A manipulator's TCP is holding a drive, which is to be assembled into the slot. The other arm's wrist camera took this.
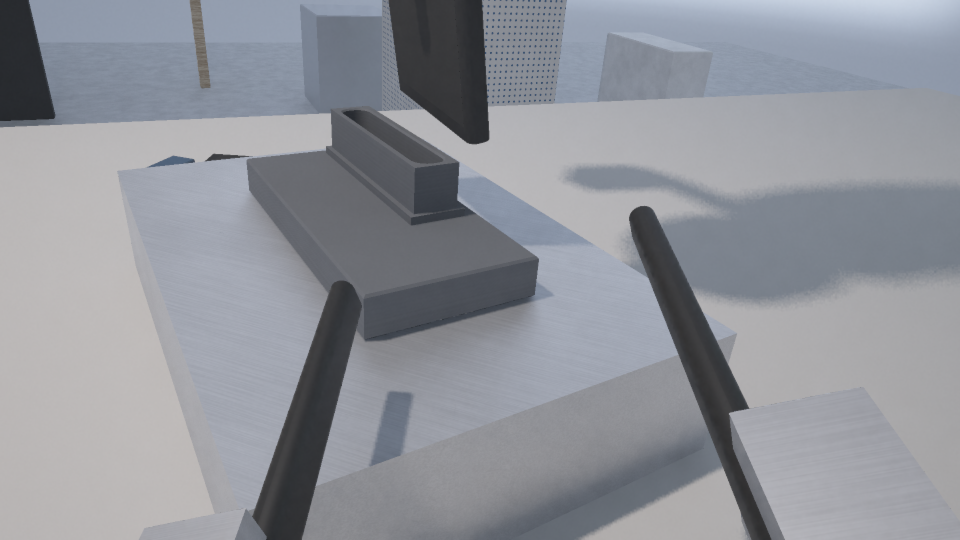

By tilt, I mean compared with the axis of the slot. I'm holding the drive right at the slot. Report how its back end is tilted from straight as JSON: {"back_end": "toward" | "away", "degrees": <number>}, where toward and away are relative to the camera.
{"back_end": "toward", "degrees": 6}

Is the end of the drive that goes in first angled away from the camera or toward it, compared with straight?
away

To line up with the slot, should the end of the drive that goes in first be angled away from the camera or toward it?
toward

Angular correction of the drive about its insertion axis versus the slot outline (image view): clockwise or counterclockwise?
counterclockwise

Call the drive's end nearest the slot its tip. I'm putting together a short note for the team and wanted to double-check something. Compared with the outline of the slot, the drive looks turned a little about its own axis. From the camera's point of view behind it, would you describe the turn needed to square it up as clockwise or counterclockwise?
Counterclockwise

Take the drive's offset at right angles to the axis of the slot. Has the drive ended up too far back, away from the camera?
Yes

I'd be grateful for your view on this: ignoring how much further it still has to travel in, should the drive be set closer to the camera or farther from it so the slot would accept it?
closer

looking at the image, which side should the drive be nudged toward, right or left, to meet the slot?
left

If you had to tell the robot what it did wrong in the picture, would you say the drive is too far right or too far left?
I'd say it's too far right.

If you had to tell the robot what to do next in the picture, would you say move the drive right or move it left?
I'd say move it left.

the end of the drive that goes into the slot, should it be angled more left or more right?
left

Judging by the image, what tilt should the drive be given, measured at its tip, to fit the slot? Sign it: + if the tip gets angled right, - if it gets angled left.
-8°
